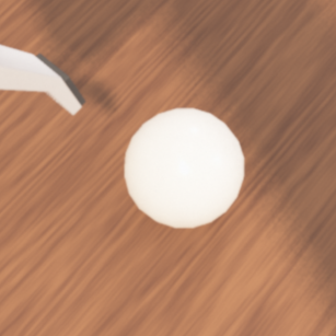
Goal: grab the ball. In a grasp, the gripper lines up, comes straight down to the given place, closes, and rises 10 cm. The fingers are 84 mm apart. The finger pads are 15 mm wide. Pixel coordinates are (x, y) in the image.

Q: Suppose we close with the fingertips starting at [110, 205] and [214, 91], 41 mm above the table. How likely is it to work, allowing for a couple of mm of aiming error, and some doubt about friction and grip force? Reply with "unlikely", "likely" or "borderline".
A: borderline
